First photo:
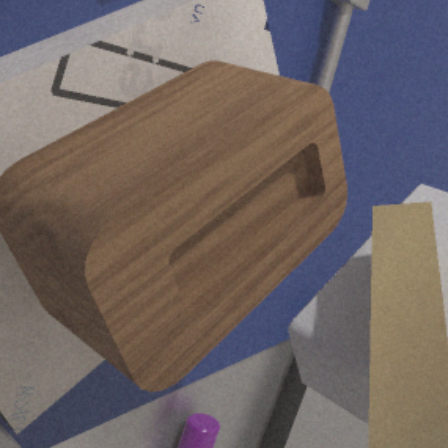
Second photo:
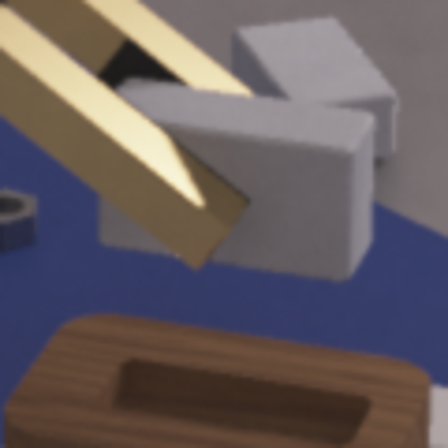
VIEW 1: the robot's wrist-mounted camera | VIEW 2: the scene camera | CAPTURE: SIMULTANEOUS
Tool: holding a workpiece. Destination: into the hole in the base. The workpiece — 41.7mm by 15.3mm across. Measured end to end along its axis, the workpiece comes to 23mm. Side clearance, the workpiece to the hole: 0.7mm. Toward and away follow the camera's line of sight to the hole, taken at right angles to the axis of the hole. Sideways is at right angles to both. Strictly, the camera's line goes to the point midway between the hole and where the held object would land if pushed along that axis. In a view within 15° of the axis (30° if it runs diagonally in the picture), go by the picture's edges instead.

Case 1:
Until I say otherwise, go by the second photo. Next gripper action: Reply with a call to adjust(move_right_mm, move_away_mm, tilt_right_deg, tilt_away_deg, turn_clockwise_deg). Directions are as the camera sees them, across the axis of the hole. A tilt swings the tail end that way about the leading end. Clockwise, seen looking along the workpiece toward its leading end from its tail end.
adjust(0.4, 0.4, 0, 0, 0)
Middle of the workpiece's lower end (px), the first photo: x=366, y=272
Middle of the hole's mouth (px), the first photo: x=258, y=221
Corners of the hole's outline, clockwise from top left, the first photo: x=165, y=256, x=316, y=138, x=326, y=195, x=189, y=318
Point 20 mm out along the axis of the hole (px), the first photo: x=330, y=253
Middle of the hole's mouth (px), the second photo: x=234, y=401
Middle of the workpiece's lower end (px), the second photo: x=234, y=244
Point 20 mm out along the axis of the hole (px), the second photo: x=236, y=292
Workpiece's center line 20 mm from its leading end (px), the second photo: x=236, y=131
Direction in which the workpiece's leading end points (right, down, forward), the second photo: [-0.01, 0.91, 0.41]
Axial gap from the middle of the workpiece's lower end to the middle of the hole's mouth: 28.9 mm
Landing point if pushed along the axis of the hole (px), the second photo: x=232, y=402
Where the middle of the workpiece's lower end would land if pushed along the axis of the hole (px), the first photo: x=257, y=223

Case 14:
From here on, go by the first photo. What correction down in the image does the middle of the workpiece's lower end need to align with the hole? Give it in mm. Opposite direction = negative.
-0.5

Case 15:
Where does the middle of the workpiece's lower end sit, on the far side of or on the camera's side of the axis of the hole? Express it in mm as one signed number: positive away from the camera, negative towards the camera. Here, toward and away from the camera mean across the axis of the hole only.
0.3
